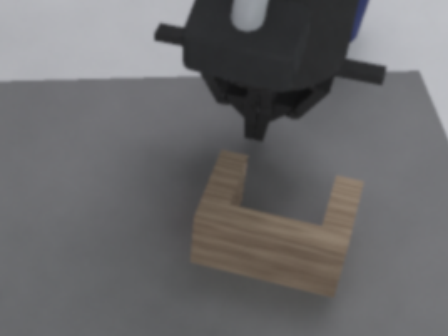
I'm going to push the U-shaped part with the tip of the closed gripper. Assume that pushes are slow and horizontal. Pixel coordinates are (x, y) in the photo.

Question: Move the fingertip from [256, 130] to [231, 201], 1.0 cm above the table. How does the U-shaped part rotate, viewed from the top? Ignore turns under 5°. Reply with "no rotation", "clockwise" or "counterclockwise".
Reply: counterclockwise
